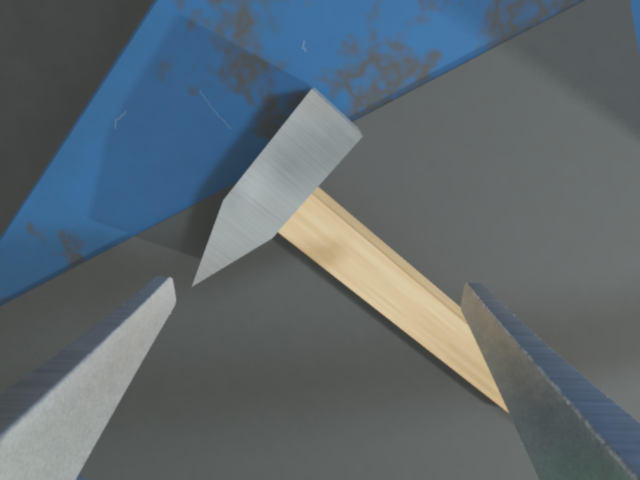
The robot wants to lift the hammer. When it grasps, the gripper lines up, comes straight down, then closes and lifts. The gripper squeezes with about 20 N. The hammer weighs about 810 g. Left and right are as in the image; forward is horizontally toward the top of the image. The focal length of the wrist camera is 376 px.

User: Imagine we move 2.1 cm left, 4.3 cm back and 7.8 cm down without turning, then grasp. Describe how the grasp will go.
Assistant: A finger hits the hammer on the way in.

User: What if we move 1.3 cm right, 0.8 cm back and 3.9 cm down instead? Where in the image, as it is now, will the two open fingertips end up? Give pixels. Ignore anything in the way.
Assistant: (235, 263) and (461, 267)

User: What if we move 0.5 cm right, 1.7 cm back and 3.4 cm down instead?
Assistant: (217, 283) and (443, 287)

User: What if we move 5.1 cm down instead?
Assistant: (213, 237) and (429, 241)
